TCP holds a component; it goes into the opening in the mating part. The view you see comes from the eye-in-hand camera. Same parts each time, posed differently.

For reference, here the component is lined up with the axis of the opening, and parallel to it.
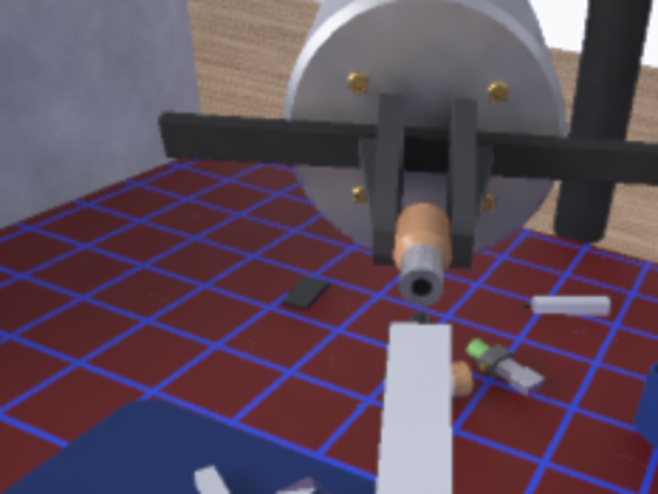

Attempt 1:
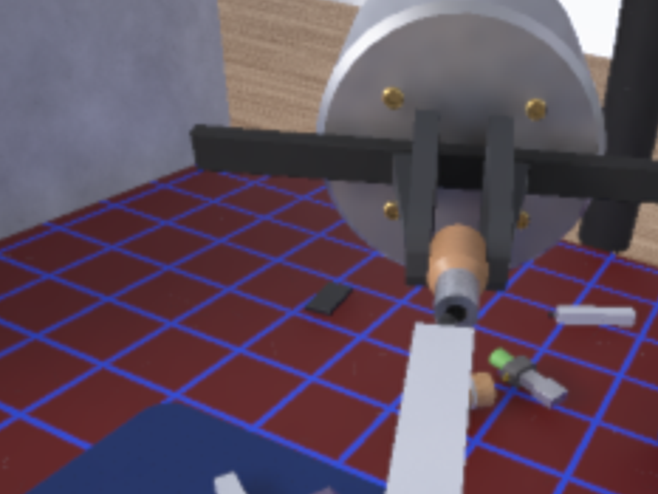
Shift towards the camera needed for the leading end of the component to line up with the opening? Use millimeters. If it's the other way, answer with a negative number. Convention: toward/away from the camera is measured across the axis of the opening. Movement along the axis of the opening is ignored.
-1
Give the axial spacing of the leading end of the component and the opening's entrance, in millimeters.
3

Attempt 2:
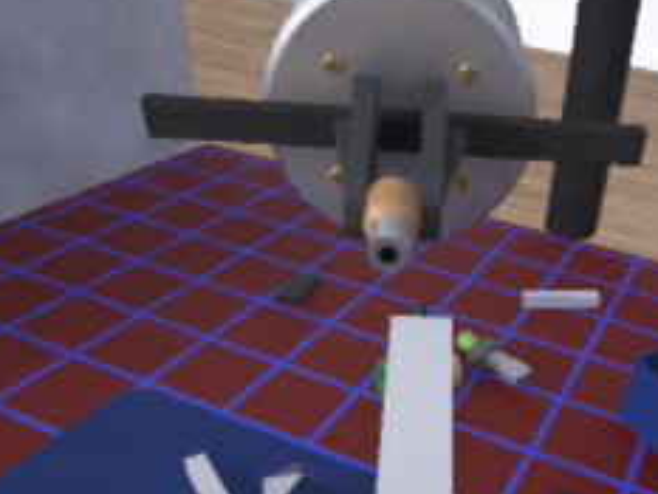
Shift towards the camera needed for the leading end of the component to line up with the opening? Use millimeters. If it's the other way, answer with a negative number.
-1
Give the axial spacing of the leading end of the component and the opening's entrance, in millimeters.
19

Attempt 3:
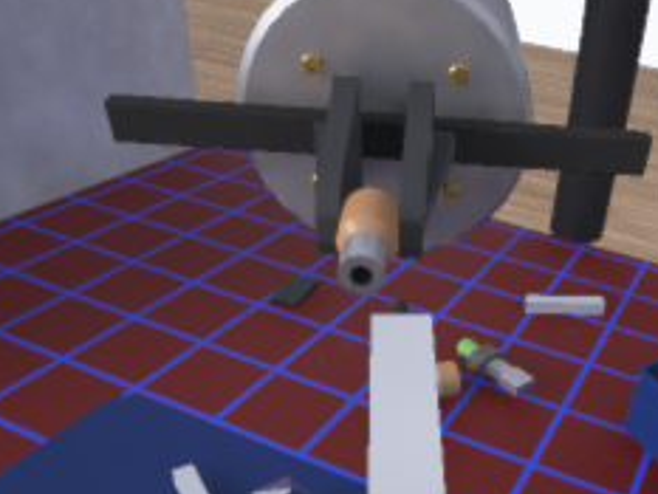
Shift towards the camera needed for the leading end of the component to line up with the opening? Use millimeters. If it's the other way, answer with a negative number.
2
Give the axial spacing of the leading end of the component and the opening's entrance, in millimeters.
5

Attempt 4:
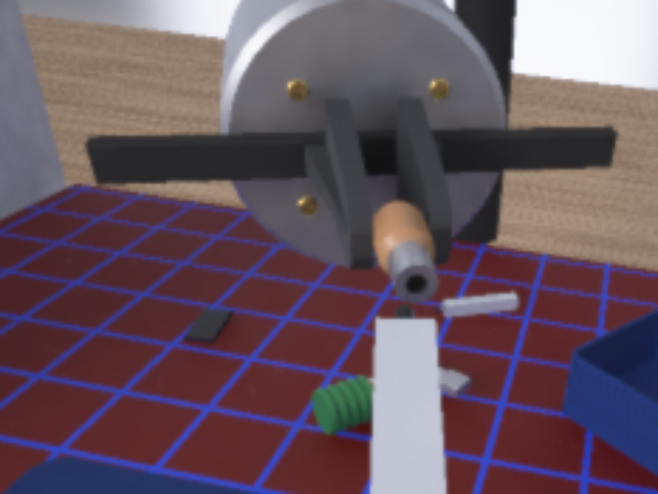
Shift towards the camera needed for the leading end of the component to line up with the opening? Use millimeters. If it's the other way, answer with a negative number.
-1
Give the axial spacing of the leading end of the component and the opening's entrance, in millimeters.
9

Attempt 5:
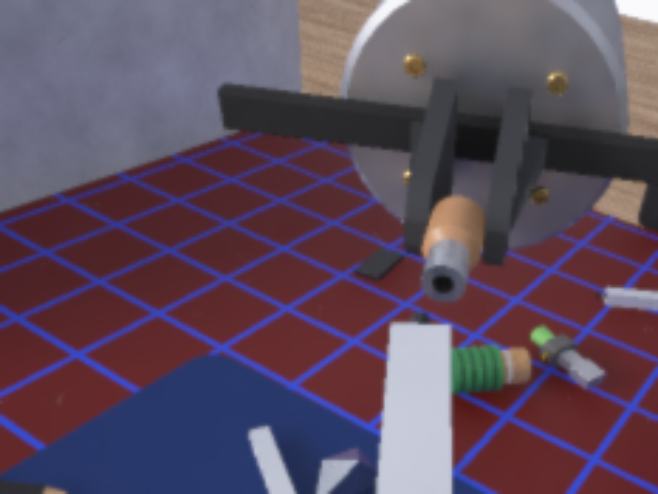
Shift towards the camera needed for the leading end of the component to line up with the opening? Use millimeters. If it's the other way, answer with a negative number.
3
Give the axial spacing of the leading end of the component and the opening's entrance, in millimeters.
8

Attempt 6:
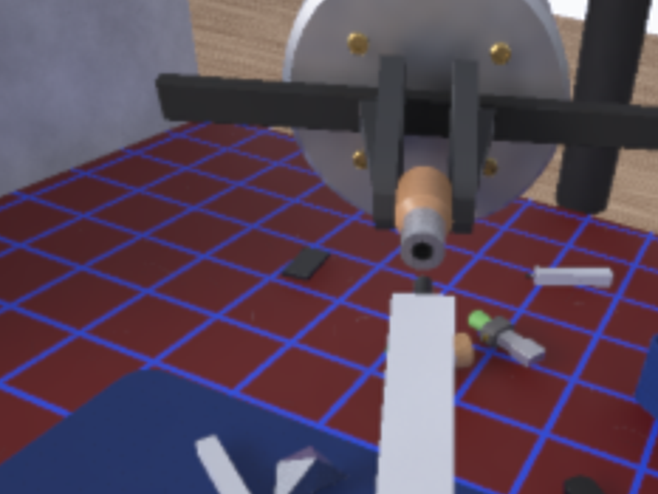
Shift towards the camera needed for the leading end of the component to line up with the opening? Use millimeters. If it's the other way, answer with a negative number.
-3
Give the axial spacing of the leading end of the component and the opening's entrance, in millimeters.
14

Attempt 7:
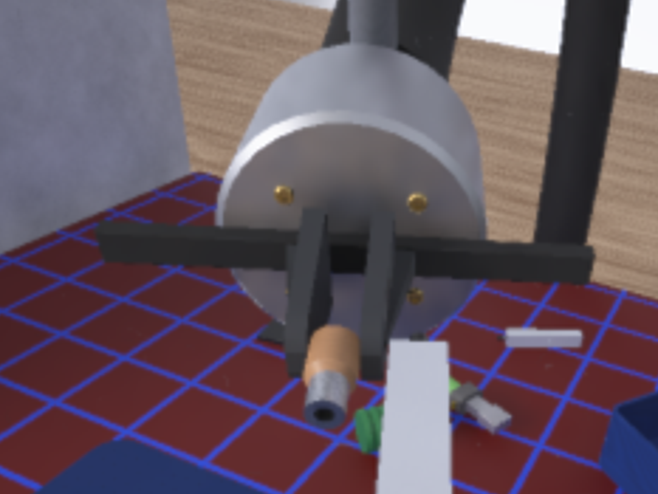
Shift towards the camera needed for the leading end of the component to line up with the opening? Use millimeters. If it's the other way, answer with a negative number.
-23
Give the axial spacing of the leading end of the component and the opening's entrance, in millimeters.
1
